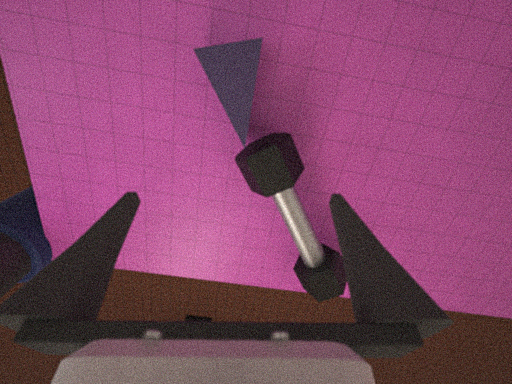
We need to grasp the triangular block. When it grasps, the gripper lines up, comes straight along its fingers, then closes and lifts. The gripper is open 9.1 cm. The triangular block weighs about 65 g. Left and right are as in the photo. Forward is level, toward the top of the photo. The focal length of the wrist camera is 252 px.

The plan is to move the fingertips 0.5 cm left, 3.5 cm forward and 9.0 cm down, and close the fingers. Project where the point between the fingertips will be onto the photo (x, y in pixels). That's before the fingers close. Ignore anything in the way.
(236, 97)

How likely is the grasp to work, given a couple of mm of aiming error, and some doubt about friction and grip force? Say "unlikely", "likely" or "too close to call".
too close to call
